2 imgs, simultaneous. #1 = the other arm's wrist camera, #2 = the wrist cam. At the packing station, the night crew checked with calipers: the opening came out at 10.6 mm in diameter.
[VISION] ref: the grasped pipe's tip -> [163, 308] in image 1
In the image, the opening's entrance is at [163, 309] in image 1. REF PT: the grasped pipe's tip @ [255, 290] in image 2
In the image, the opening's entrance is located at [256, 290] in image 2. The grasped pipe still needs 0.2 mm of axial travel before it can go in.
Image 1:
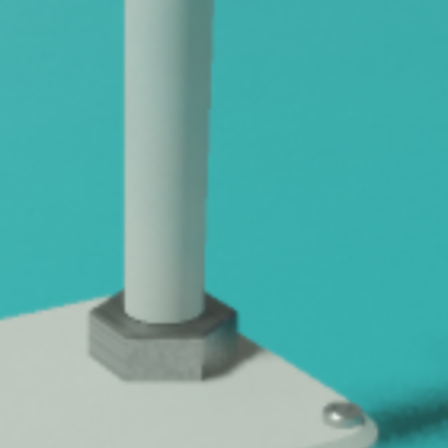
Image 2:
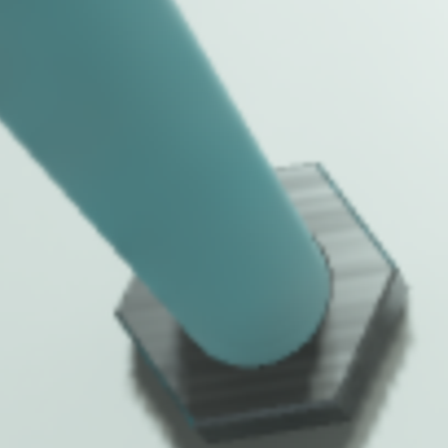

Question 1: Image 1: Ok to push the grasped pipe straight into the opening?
Yes. It's lined up and straight, so slide it straight in.
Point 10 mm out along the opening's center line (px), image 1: [164, 233]
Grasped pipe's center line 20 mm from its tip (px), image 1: [166, 151]
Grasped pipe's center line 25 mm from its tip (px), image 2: [185, 194]
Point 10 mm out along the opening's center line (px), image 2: [230, 254]
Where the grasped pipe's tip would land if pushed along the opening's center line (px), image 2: [255, 291]
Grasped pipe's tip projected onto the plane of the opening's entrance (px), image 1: [163, 309]
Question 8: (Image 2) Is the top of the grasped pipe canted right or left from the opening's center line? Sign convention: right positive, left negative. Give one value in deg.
-0.1
